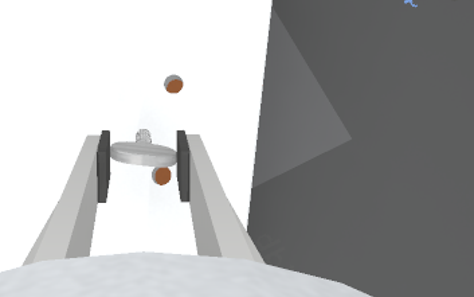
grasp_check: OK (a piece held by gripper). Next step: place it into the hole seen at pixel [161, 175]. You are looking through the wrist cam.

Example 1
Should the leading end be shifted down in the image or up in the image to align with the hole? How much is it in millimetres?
down, 9.7 mm
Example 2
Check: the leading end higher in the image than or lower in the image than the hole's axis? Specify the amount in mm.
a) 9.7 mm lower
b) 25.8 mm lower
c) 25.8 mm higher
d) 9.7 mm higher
d
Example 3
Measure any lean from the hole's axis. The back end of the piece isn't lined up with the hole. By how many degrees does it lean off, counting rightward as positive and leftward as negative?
+7°
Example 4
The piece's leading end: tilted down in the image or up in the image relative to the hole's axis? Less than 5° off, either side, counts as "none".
up
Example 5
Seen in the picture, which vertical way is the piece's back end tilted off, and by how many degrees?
Down, 20°
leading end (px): (143, 136)
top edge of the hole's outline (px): (161, 165)
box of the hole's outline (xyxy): [151, 165, 171, 185]
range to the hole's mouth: 18.4 cm
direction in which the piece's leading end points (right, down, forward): [-0.02, -0.15, 0.99]
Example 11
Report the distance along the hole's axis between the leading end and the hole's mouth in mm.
Can't tell exactly when looking along the axis: probably 0 to 17 mm. A side view would help.
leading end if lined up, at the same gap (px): (161, 175)
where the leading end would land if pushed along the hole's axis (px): (143, 136)
